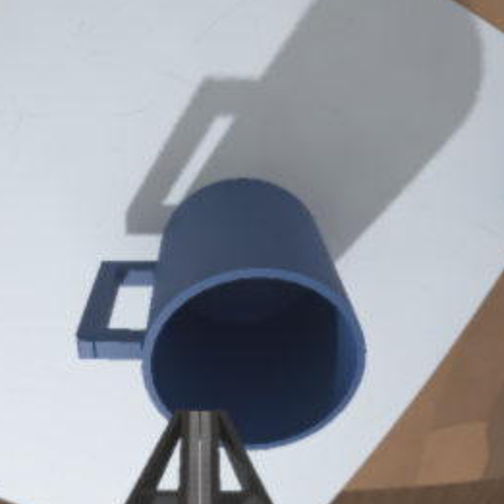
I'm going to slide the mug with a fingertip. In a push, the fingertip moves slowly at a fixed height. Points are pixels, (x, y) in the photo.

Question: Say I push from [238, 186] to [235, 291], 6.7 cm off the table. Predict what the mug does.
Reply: It slides along with almost no turn.
